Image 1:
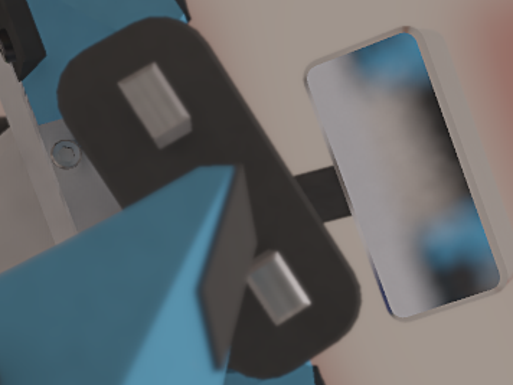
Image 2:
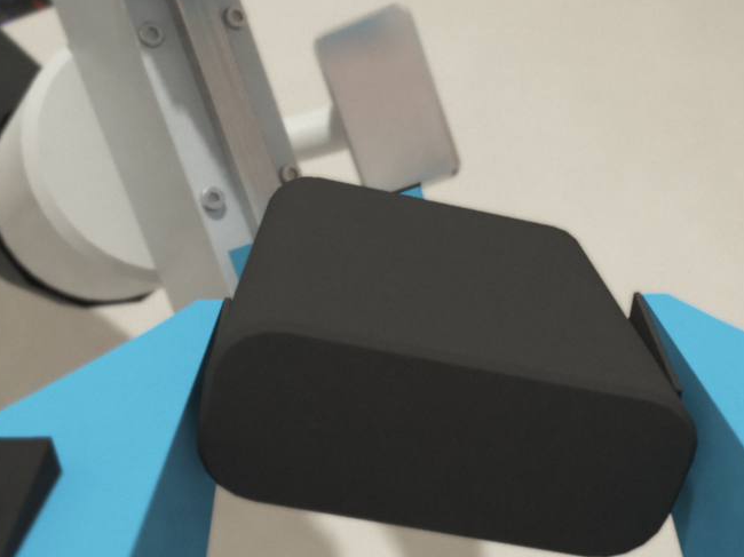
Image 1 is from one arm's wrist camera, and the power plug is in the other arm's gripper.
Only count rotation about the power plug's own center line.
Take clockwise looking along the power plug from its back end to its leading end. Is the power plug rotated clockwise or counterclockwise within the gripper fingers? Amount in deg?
Clockwise, 13 degrees
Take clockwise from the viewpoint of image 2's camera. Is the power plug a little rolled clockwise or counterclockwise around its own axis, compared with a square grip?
Clockwise
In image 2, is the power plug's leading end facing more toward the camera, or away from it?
Away
